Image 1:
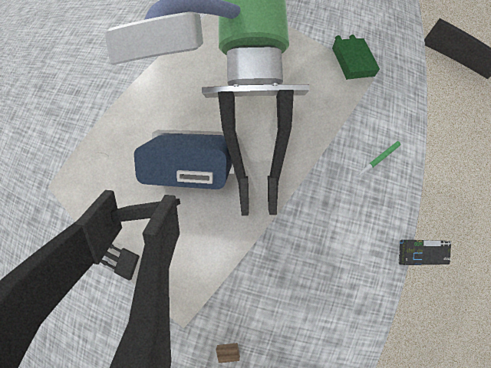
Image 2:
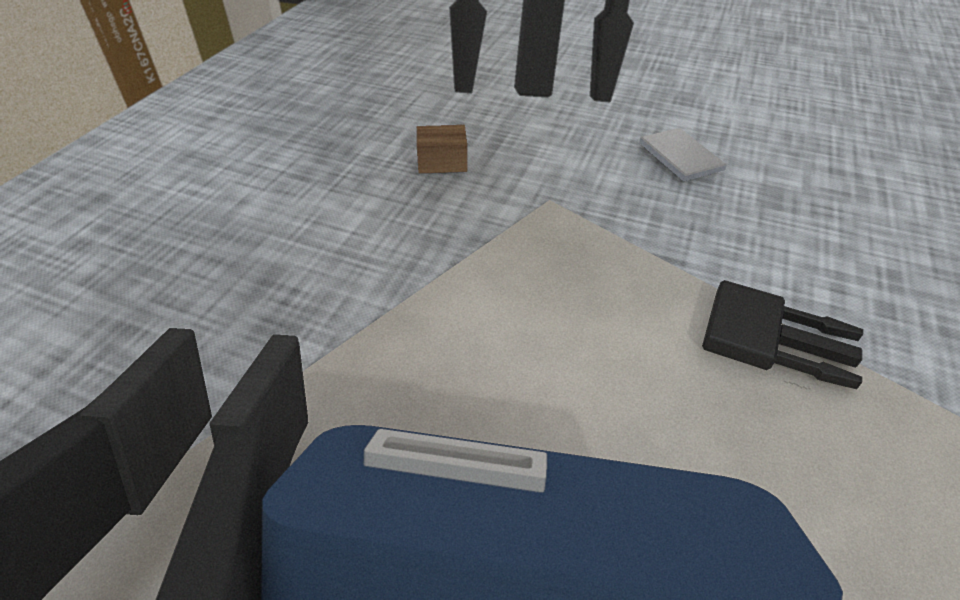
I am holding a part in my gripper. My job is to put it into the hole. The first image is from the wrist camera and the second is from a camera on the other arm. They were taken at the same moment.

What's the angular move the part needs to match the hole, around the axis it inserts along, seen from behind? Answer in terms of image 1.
13 degrees clockwise
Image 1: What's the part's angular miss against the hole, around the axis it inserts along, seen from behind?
13 degrees counterclockwise
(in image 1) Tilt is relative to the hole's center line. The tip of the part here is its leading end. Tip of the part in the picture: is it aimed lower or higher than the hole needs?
lower
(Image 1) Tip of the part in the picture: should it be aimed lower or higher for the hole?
higher
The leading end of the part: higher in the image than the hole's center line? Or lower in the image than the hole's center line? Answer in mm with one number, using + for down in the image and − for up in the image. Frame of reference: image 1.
-3
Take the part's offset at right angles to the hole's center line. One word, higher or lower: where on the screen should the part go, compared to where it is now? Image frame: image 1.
lower
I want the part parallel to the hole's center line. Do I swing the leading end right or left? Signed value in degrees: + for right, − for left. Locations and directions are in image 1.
-1
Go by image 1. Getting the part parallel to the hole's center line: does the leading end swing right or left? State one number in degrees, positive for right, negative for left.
-1
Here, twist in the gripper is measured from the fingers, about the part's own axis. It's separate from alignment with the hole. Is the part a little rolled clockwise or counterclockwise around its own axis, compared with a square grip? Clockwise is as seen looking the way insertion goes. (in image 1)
counterclockwise
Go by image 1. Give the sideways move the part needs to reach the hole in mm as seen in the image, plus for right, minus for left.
+7 mm
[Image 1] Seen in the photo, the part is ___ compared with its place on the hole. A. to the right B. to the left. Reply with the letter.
B
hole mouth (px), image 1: [194, 177]
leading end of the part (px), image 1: [163, 203]
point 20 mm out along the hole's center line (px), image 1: [188, 185]
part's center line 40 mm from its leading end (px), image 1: [138, 212]
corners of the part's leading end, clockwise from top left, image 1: [148, 202], [179, 198], [180, 204], [149, 208]
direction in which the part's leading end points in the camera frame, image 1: [0.07, -0.04, 1.00]
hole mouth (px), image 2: [457, 452]
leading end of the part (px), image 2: [532, 94]
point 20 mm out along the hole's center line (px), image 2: [467, 347]
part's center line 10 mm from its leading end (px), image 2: [540, 22]
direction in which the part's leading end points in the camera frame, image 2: [-0.07, 0.85, 0.51]
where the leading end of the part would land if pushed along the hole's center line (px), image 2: [492, 465]
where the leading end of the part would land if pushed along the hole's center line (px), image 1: [186, 173]
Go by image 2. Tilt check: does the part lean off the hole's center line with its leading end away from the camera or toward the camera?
away
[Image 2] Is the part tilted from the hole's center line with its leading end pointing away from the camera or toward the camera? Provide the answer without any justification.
away
